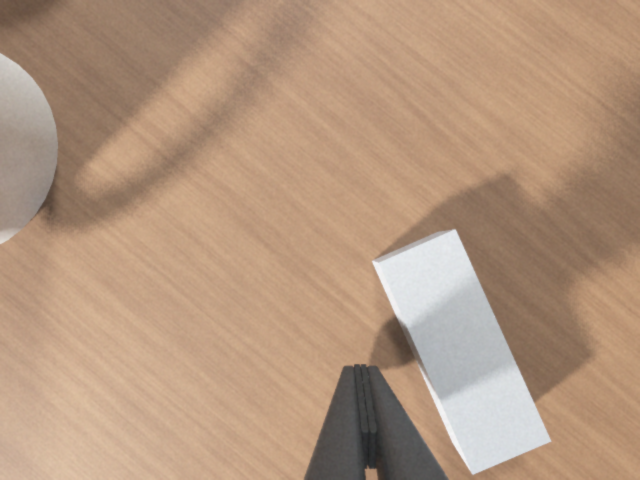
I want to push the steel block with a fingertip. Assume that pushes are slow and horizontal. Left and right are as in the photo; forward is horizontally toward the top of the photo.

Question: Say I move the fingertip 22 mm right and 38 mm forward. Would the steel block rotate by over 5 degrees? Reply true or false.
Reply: true

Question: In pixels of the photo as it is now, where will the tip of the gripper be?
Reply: [424, 269]

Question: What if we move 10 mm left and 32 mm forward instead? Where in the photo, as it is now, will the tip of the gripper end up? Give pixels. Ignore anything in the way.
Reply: [331, 285]
